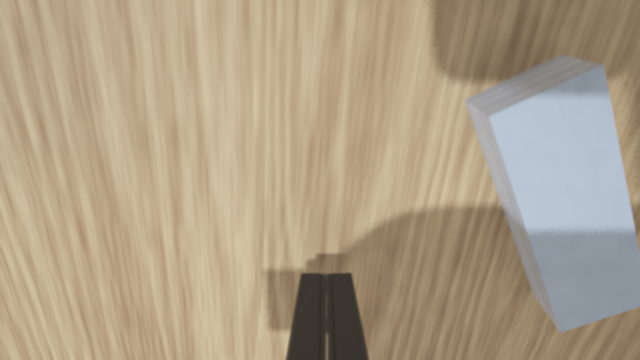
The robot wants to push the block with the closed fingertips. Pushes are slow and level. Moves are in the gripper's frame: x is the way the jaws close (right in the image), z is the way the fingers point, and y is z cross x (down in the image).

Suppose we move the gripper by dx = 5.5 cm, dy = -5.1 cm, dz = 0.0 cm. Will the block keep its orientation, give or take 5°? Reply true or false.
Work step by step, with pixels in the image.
The push goes from (326, 290) to (603, 87).
In the image, it goes mostly right.
The center of mass is at (560, 205). Projected to the push's height, it's at (566, 211).
The push's line passes above the center of mass.
Pushing right, above the center of mass, turns it clockwise.
Answer: false

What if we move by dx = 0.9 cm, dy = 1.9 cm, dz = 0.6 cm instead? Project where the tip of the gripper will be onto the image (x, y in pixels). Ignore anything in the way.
(359, 329)

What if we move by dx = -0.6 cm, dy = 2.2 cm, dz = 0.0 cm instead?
(304, 350)
